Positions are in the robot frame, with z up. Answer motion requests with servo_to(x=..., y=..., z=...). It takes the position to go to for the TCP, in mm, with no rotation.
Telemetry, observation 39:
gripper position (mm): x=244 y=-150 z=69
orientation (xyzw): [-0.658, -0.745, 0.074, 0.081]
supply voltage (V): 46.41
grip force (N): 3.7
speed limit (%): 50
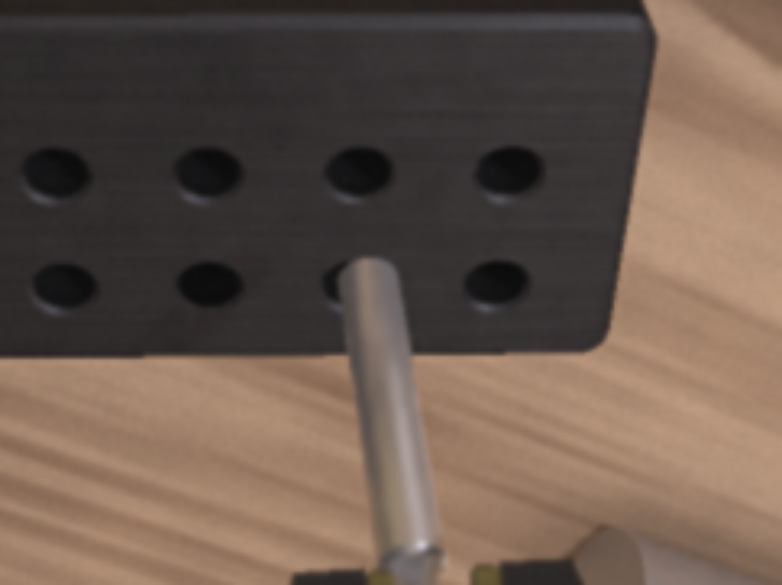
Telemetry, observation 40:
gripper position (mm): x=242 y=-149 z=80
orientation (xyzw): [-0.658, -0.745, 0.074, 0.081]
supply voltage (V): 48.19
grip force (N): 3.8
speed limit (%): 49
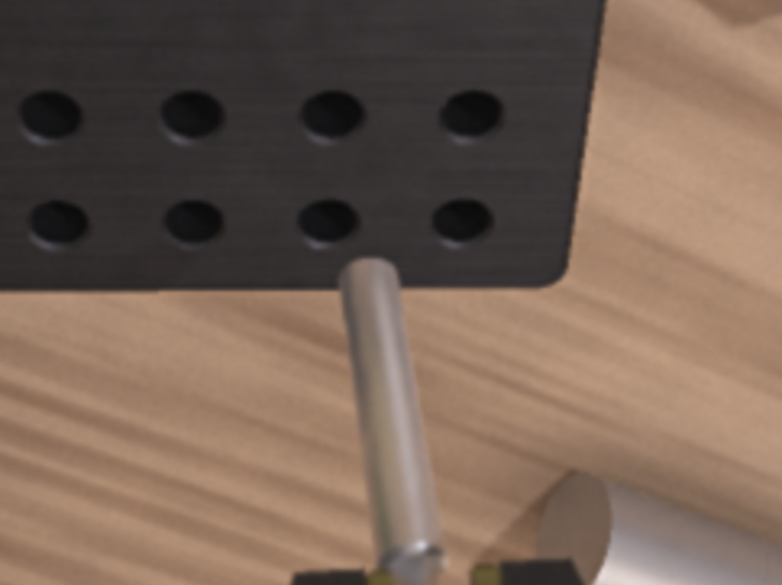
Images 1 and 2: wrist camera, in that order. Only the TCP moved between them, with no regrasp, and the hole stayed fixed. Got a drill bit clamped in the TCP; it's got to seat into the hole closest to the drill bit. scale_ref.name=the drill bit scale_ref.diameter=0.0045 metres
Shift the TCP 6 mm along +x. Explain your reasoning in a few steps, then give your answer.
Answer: Now at x=242 y=-149 z=80
Move by x=6 y=0 z=0
x: 242 + 6 = 248
y: -149 + 0 = -149
z: 80 + 0 = 80
Answer: servo_to(x=248, y=-149, z=80)

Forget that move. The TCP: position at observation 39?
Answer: x=244 y=-150 z=69

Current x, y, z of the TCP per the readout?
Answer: x=242 y=-149 z=80
